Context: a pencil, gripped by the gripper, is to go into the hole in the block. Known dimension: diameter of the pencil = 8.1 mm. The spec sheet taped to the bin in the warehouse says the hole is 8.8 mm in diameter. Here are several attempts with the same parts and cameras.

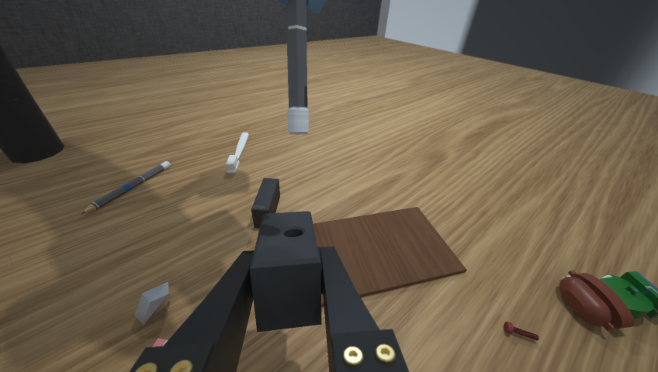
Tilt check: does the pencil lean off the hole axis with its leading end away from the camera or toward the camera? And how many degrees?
5 deg toward
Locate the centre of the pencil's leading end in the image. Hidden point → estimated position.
[298, 134]
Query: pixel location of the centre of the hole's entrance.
[293, 231]
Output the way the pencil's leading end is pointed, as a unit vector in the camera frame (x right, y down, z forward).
[0.00, 0.98, 0.21]
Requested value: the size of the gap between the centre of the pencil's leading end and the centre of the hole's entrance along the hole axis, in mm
44.3

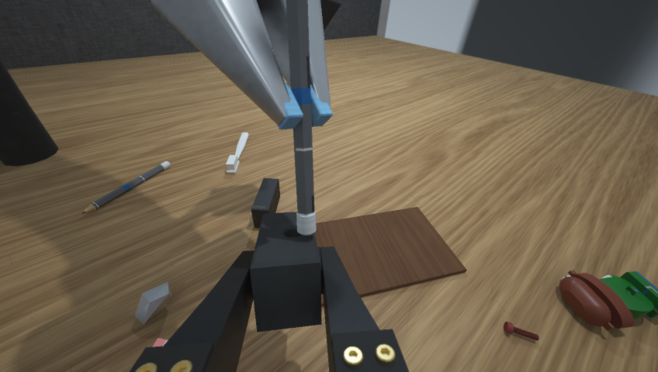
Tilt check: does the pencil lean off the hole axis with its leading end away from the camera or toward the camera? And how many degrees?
1 deg away
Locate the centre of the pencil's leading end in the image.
[306, 232]
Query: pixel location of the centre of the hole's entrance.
[293, 231]
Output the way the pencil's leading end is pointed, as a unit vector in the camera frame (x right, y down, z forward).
[0.01, 0.95, 0.31]
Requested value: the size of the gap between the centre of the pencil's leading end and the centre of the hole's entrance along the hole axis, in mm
2.8

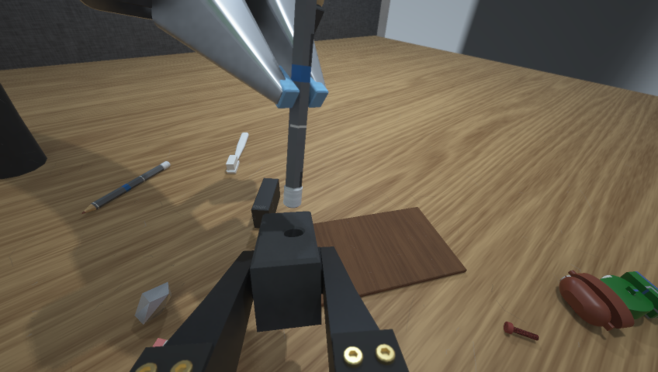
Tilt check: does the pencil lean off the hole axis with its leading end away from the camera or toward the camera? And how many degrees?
8 deg away
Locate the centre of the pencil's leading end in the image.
[292, 204]
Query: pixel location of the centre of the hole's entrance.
[293, 231]
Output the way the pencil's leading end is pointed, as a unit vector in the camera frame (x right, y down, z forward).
[-0.12, 0.91, 0.41]
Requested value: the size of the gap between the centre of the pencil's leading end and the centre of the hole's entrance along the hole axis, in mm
11.7

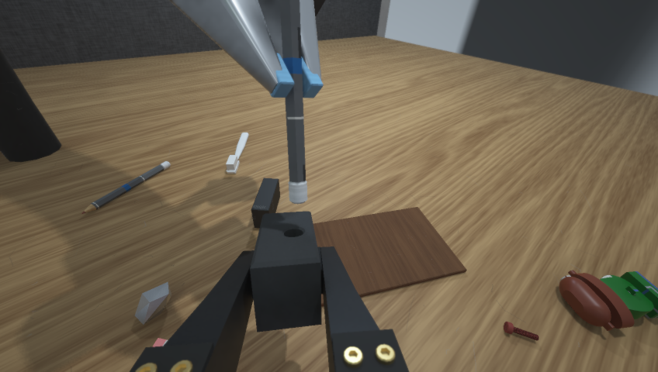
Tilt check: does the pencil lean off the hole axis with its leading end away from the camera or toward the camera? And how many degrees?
0 deg
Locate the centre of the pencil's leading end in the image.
[298, 201]
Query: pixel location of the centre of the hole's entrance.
[293, 231]
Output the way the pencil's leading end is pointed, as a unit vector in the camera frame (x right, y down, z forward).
[0.01, 0.95, 0.30]
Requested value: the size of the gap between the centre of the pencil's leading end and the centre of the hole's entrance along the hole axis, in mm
13.8

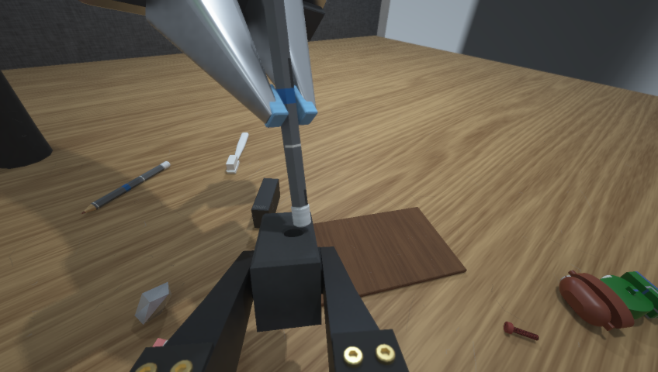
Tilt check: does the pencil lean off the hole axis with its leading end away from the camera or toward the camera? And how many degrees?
1 deg away
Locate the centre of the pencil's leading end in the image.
[302, 224]
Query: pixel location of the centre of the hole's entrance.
[293, 231]
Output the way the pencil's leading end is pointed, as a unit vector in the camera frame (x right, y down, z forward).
[0.08, 0.94, 0.32]
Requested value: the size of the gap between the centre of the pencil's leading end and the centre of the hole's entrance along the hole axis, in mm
3.2

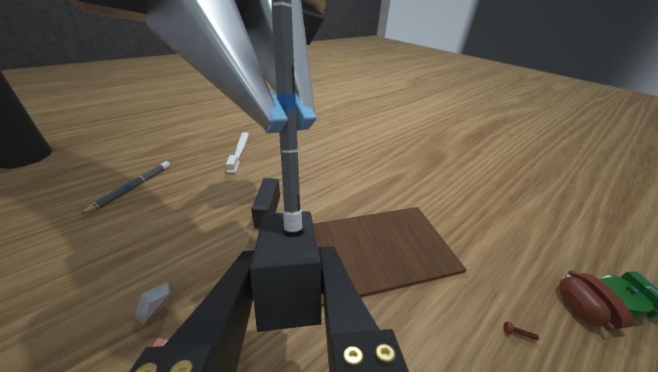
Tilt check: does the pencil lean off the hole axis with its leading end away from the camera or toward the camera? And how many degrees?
0 deg
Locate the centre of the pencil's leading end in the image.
[293, 229]
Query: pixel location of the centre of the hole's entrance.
[293, 231]
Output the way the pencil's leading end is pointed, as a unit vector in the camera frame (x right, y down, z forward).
[0.01, 0.95, 0.30]
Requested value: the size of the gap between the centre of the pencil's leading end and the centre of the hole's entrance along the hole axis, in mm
1.0

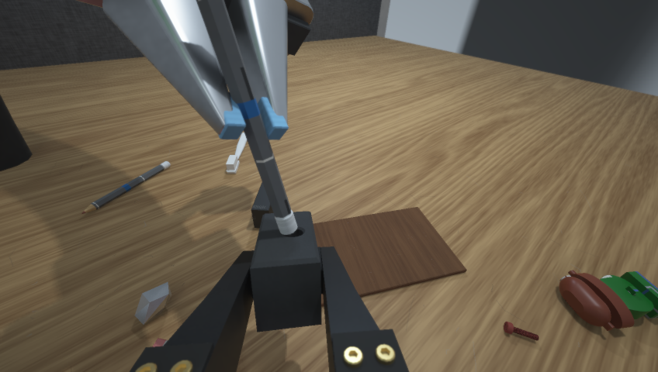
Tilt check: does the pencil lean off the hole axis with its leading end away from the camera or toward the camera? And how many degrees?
10 deg away
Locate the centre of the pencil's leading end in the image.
[289, 230]
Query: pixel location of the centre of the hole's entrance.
[293, 231]
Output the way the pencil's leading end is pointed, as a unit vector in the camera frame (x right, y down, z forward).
[0.19, 0.85, 0.49]
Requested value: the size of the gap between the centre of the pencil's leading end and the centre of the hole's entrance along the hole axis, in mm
1.0

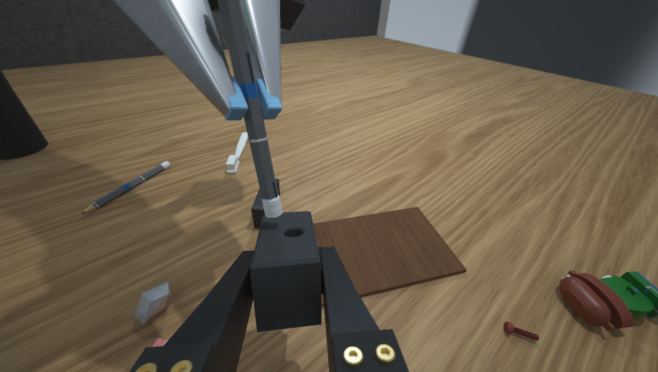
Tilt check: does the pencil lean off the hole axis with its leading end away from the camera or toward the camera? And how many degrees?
4 deg away
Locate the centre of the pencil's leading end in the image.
[274, 215]
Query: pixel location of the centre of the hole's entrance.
[293, 231]
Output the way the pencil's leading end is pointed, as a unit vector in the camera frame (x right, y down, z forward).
[0.11, 0.92, 0.38]
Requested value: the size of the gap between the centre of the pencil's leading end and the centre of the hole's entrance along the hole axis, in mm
5.7
